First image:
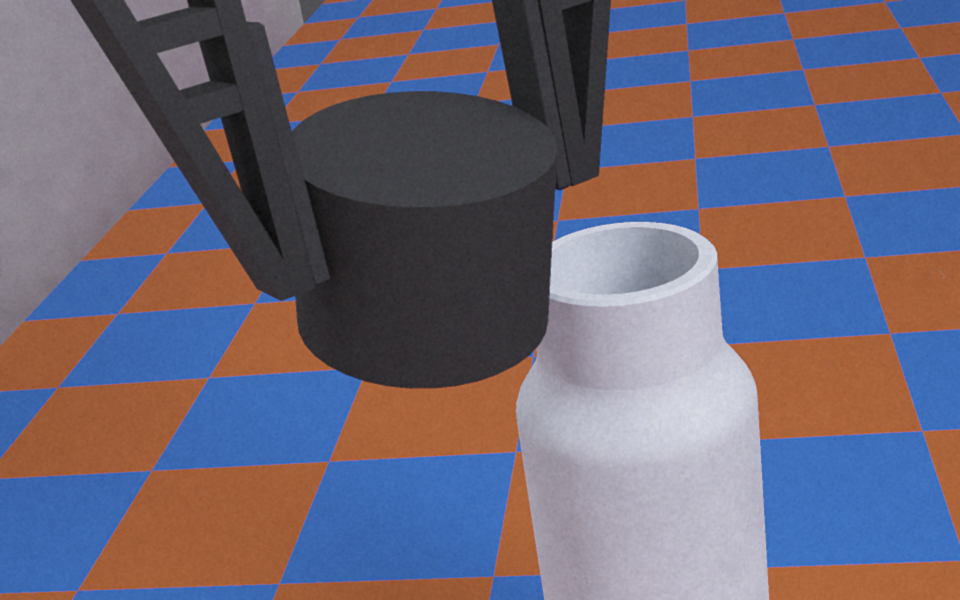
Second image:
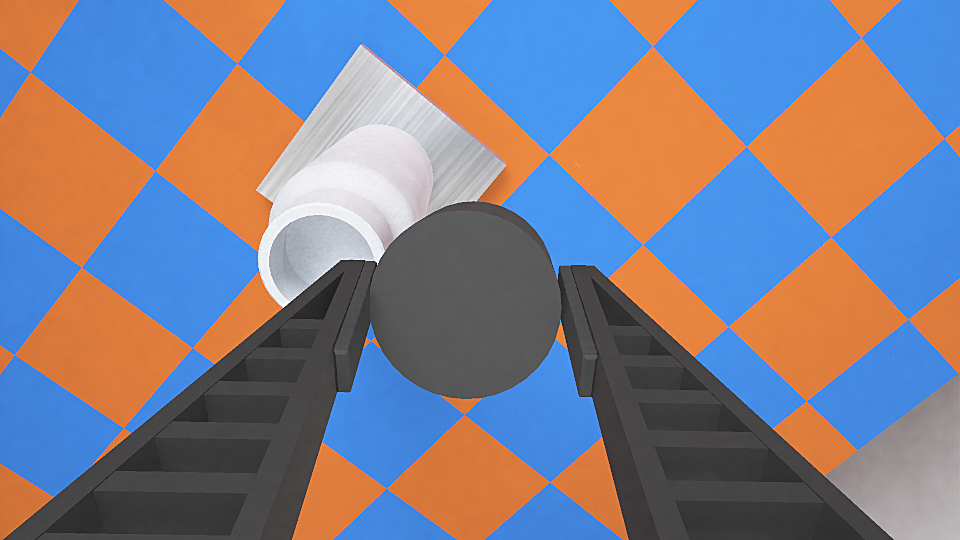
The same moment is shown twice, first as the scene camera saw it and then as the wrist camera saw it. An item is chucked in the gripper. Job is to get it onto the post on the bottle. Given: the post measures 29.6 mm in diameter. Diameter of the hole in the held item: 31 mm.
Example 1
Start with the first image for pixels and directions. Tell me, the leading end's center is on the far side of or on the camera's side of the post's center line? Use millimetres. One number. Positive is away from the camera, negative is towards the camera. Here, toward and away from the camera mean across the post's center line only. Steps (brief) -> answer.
The first image: leading end at (423, 316), post at (620, 259)
The second image: leading end at (474, 280), post at (322, 266)
Let g be the gap along the axis, d the offset away from the first image's camera, and s the offset to the right in the first image
s ≈ -30.2 mm
In the first image it looks -5.1 mm out along the axis: 0.91 g + 0.42 d + 0.03 s = -5.1
In the second image it looks -15.3 mm out along the axis: 0.39 g + 0.92 d + 0.02 s = -15.3
Solving: g = 3.4 mm, d = -17.4 mm
Answer: -17.4
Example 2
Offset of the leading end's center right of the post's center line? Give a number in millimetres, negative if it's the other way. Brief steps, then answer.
Leading end at (423, 316), post at (620, 259)
Gap along the axis ≈ 3.5 mm
Pushed straight on, it lands at (427, 338)
Its miss has a component of 202.0 px left
Scale that way ≈ 6.7 px/mm
Offset = 202.0 / 6.7 = 30.1 mm
Answer: -30.1
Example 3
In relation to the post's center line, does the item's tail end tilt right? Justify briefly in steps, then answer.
Leading end at (423, 316)
20 mm back along its center line: (422, 191)
If it were straight, that would be at (399, 186)
The difference has a component of 22.9 px right
At about 7.38 px/mm, that's 22.9 / 7.38 = 3.1 mm
Its tail end leans asin(3.1 / 20) = 9° that way, so its leading end points left
Answer: yes
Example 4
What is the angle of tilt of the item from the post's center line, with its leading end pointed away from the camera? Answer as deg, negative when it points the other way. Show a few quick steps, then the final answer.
If it were straight, the item would be seen about 64° from end-on
It's seen about 57° from end-on
Its tail end leans 64 - 57 = 7° towards the camera, so its leading end points away from the camera
Answer: 7
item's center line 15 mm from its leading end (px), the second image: (469, 293)
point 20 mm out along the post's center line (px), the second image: (300, 299)
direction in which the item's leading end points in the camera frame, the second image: [0.06, -0.17, 0.98]
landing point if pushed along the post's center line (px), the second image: (474, 275)
